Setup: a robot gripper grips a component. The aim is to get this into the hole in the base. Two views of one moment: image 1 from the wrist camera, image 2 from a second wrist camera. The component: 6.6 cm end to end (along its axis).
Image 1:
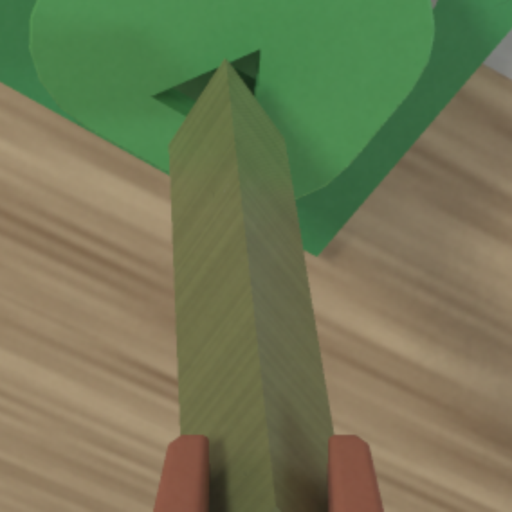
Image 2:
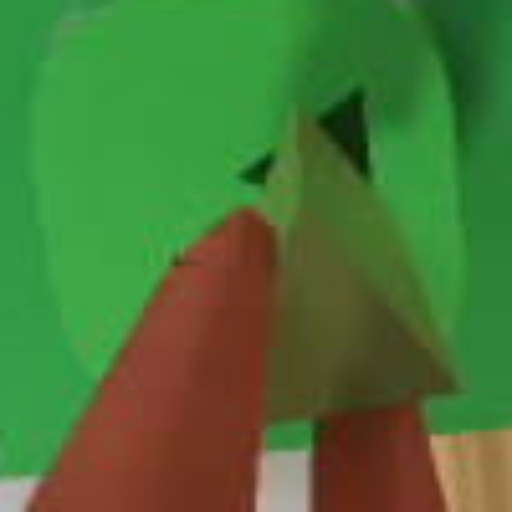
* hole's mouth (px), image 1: [221, 100]
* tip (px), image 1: [226, 114]
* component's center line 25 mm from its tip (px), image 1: [240, 244]
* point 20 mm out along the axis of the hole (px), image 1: [215, 183]
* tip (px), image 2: [311, 183]
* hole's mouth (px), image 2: [325, 167]
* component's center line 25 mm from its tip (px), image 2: [315, 226]
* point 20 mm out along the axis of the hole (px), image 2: [326, 225]
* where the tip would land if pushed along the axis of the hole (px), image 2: [311, 168]
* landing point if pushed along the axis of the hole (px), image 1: [227, 93]

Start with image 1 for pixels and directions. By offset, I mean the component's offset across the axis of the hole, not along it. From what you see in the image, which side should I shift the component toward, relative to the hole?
The left

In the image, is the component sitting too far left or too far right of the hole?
Right

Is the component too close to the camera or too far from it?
Too close

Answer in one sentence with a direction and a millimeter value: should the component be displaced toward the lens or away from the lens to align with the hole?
It should be displaced 1.2 mm away from the lens.

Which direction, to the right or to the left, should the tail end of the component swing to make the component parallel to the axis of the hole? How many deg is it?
6° left

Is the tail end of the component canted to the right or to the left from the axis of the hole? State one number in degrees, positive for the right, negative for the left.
6

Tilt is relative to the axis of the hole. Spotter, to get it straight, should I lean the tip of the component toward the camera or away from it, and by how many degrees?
Away from the camera, 5°

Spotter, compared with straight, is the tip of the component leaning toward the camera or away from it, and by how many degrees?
Toward the camera, 5°

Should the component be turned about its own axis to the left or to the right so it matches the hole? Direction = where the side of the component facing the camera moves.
right

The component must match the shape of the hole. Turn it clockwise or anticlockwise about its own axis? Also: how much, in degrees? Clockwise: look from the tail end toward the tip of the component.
34° clockwise
